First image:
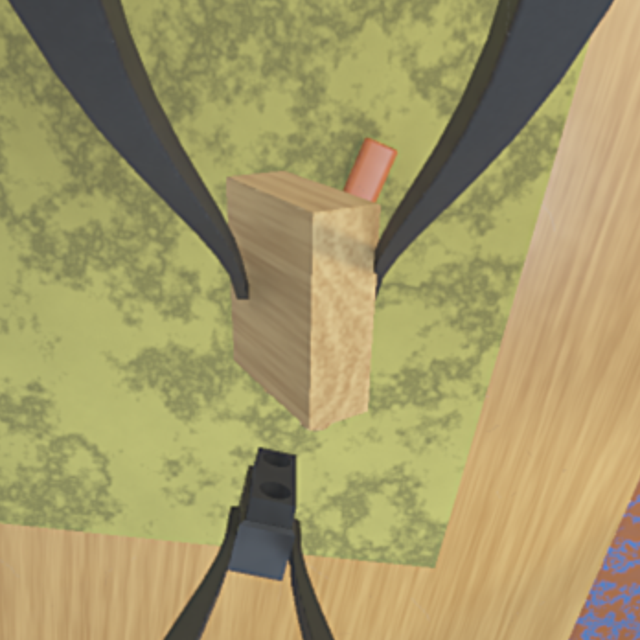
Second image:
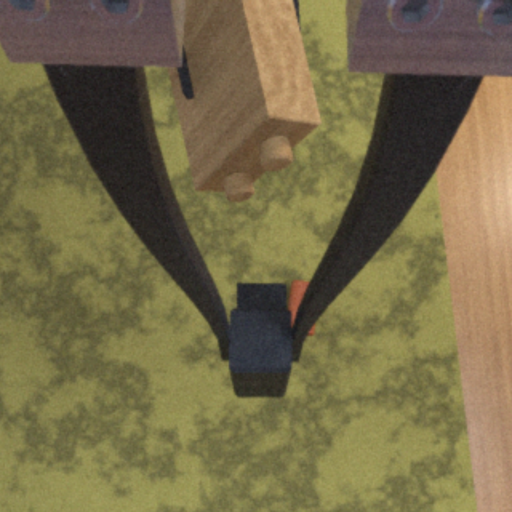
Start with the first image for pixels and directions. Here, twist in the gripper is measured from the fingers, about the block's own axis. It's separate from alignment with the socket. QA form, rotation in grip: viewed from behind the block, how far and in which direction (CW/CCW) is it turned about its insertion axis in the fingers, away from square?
32° CCW

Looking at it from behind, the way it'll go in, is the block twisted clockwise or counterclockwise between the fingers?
counterclockwise

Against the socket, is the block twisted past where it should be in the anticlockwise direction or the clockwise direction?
anticlockwise

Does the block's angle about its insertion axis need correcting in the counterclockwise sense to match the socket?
No.

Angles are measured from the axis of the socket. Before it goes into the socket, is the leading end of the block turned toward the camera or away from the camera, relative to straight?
away

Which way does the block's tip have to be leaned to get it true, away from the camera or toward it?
Toward

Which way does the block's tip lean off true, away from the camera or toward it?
Away

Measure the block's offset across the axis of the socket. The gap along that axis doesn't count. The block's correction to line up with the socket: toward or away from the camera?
Away

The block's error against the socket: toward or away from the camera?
Toward

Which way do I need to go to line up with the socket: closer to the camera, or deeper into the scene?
Deeper into the scene.

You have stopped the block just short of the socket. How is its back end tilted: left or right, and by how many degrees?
Left, 13°

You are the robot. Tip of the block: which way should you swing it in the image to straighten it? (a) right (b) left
b

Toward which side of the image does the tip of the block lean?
Right
